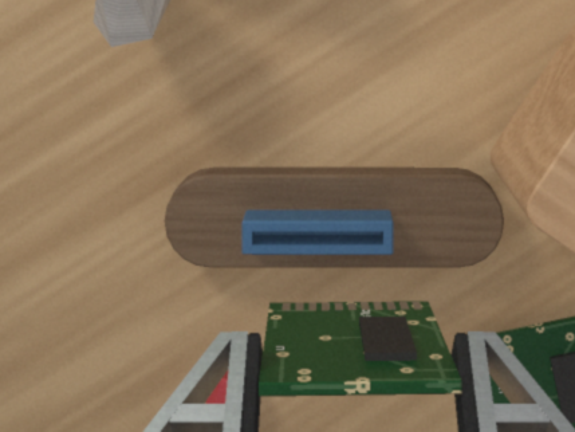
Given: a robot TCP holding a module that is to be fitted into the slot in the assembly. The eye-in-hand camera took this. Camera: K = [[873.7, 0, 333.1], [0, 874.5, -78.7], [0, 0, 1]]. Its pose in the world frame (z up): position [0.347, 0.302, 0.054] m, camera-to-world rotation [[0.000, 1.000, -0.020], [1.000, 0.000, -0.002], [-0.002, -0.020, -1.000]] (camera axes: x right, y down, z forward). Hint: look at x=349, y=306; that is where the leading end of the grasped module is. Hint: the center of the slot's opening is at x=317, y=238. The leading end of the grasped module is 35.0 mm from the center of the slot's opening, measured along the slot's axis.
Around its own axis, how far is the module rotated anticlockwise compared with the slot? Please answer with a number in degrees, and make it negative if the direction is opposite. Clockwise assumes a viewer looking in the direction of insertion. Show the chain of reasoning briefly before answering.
Across its leading end, its midline runs from x=269, y=307 to x=428, y=306
Matched to the slot, that would run from x=269, y=307 to x=428, y=306
So it's rolled about 0°
=> 0
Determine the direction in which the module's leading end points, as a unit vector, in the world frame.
[0.09, -0.03, -1.00]
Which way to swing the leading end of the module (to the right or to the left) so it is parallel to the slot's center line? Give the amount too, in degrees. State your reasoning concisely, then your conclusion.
Leading end at x=349, y=306
30 mm back along its center line: x=360, y=388
If it were straight, that would be at x=353, y=411
The difference has a component of 7.2 px to the right
At about 8.26 px/mm, that's 7.2 / 8.26 = 0.9 mm
Its back end leans asin(0.9 / 30) = 2° that way, so its leading end points to the left
=> Right, 2°
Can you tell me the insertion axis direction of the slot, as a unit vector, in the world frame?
[0.00, 0.00, -1.00]
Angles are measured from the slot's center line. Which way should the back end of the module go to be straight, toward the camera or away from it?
Away from the camera, by 5°.
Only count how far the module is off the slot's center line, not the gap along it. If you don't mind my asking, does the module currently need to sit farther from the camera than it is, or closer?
farther
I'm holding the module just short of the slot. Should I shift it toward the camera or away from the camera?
I should shift it away from the camera.
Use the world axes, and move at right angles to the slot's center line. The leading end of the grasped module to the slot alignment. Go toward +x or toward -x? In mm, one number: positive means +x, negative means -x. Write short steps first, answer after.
Move to the right ≈ -5.6 mm, along [0.01, 1.00, 0.00]
Move further from the camera ≈ 1.4 mm, along [1.00, -0.01, 0.00]
x: -5.6 × 0.01 + 1.4 × 1.0 = 1.3 mm
=> 1.3
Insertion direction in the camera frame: [0.00, 0.02, 1.00]
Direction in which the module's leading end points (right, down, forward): [-0.03, 0.11, 0.99]
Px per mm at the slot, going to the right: 5.1
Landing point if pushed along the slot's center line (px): x=346, y=231
